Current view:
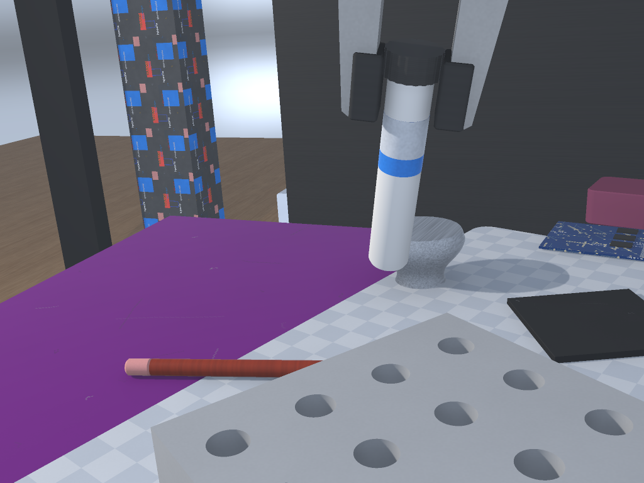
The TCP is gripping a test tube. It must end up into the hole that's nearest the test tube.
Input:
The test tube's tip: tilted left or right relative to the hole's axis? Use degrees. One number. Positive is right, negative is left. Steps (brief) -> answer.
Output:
Tip at (387, 260)
50 mm back along its center line: (409, 89)
If it were straight, that would be at (383, 76)
The difference has a component of 25.2 px right
At about 4.1 px/mm, that's 25.2 / 4.1 = 6.1 mm
Its top leans asin(6.1 / 50) = 7° that way, so its tip points left
Answer: -7

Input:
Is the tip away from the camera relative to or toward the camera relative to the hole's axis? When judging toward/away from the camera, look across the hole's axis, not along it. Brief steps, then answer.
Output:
Tip at (387, 260), hole at (390, 373)
Gap along the axis ≈ 38.0 mm
Pushed straight in, it lands at (391, 380)
Its miss has a component of 6.6 px toward the camera
Scale that way ≈ 1.73 px/mm
Offset = 6.6 / 1.73 = 3.8 mm
Answer: toward

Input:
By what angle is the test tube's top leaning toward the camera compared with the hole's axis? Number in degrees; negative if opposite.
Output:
15
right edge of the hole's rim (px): (410, 373)
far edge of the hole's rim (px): (390, 363)
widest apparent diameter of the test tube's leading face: 36 px
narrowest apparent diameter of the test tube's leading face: 21 px
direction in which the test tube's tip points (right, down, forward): [-0.05, 0.82, 0.57]
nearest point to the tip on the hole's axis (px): (387, 255)
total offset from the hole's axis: 3.8 mm
